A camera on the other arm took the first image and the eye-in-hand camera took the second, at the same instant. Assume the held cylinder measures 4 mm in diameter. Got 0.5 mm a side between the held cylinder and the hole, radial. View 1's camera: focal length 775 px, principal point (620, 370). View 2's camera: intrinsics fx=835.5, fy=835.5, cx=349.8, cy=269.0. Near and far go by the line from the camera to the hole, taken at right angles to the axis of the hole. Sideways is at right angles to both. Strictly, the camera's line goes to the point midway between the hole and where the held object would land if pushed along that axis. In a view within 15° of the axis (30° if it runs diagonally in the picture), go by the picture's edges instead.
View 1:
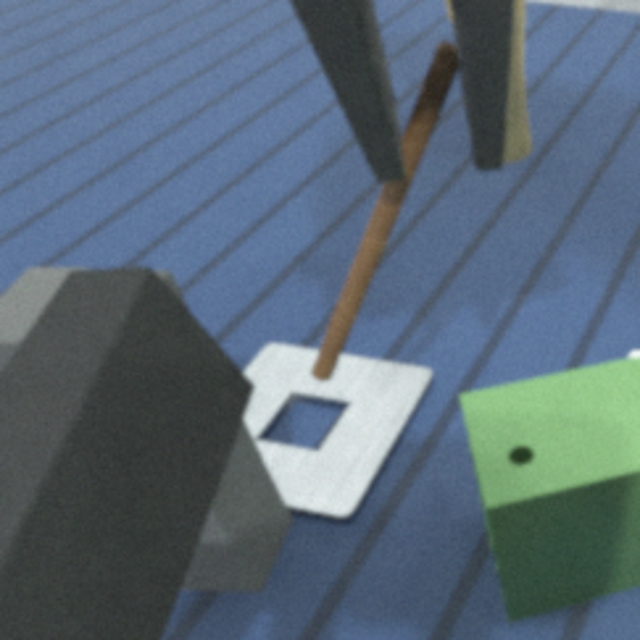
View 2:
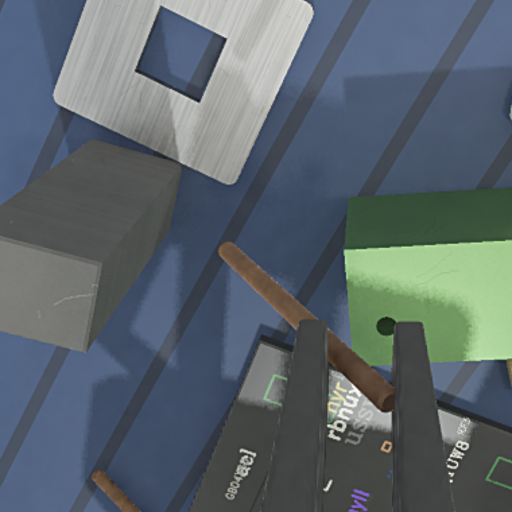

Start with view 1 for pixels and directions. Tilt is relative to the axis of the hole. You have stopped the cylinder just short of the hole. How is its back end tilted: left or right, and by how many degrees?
Right, 29°
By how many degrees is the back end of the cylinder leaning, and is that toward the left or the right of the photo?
29°, toward the right.
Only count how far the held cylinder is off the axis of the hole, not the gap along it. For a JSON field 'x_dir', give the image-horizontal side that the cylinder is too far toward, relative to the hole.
left
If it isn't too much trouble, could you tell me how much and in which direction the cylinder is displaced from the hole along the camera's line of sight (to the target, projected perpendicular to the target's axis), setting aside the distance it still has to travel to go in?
26 mm away from the camera
